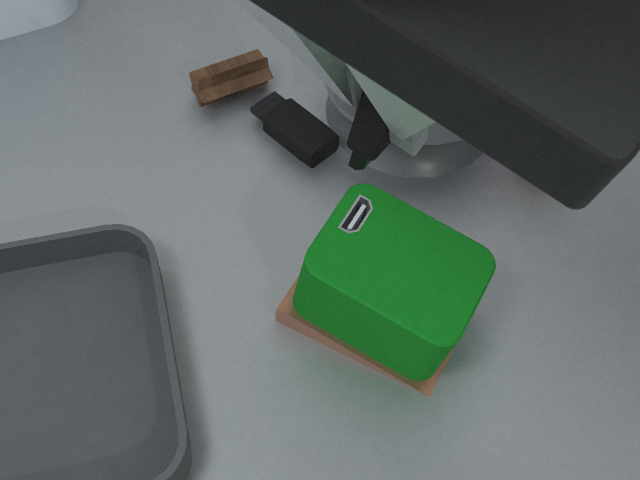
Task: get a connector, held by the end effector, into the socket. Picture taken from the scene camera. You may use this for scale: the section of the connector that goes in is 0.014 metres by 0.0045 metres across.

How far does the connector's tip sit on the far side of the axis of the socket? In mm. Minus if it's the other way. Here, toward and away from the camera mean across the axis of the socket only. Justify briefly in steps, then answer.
Leading end at (366, 155), socket at (357, 215)
Gap along the axis ≈ 31.2 mm
Pushed straight in, it lands at (347, 210)
Its miss has a component of 1.4 px farther from the camera
Scale that way ≈ 2.48 px/mm
Offset = 1.4 / 2.48 = 0.6 mm
Final answer: +0.6
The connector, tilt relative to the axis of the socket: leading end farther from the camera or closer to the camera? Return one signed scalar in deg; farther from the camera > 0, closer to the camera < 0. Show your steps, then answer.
If it were straight, the connector would be seen about 38° from end-on
It's seen about 38° from end-on
Its rear end leans 38 - 38 = 0°
Final answer: 0
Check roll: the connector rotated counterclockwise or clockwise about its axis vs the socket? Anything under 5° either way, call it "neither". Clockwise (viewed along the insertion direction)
Clockwise
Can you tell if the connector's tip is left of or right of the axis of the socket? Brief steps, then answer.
Leading end at (366, 155), socket at (357, 215)
Gap along the axis ≈ 31.2 mm
Pushed straight in, it lands at (347, 210)
Its miss has a component of 11.3 px left
Scale that way ≈ 2.99 px/mm
Offset = 11.3 / 2.99 = 3.8 mm
Final answer: Left
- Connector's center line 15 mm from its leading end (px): (377, 125)
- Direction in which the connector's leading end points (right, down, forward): [-0.16, 0.50, 0.85]
